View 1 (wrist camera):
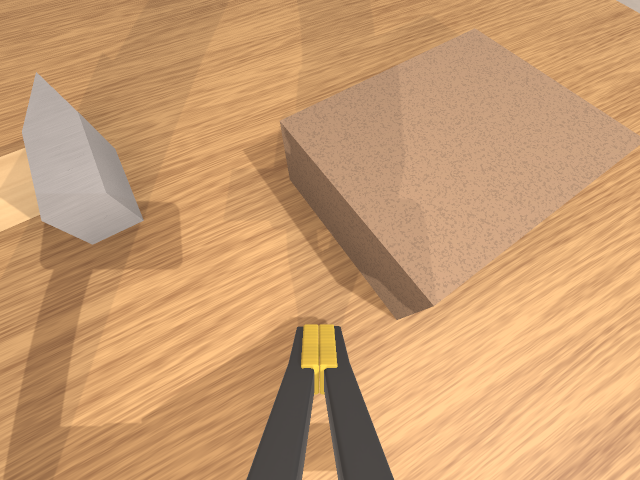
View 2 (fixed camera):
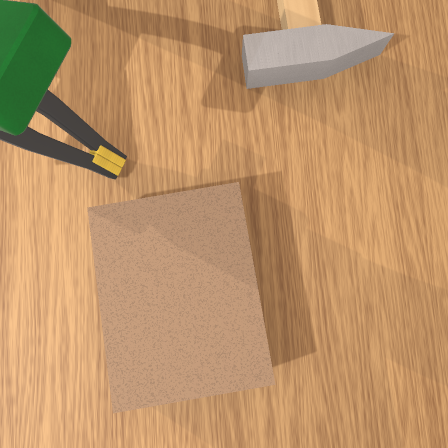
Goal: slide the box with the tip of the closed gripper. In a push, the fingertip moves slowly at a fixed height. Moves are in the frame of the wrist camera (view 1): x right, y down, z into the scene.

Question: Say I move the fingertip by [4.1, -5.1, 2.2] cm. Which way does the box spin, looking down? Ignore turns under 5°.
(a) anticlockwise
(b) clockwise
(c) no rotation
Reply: c
